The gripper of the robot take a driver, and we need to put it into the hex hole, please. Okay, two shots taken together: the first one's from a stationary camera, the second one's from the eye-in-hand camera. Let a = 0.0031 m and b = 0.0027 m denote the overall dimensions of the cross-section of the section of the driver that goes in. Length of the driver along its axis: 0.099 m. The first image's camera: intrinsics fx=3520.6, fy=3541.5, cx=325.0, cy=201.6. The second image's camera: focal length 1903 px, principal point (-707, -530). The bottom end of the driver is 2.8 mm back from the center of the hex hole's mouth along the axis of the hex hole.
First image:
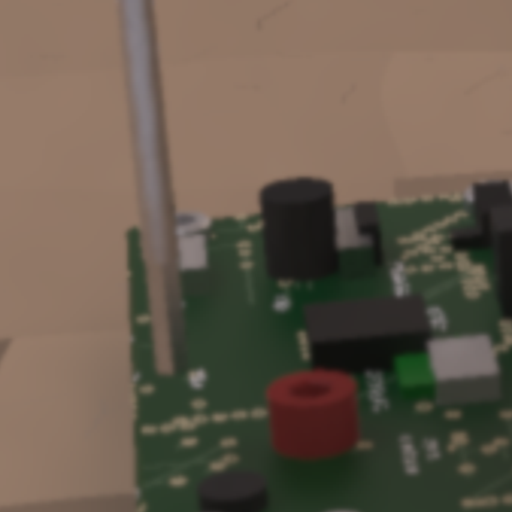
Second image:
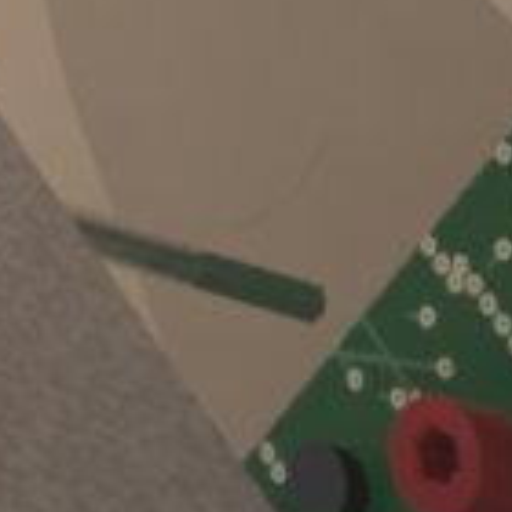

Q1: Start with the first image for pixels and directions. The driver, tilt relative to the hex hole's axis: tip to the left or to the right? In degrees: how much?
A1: 0°
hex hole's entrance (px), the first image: (311, 388)
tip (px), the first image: (173, 369)
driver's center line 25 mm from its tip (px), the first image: (143, 83)
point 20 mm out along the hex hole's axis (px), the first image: (290, 162)
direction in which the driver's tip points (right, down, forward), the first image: [0.08, 0.94, 0.34]
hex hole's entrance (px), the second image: (434, 455)
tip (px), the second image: (313, 302)
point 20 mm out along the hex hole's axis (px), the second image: (166, 376)
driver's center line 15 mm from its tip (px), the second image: (126, 244)
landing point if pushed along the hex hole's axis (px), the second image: (347, 312)
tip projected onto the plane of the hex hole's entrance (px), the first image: (176, 400)
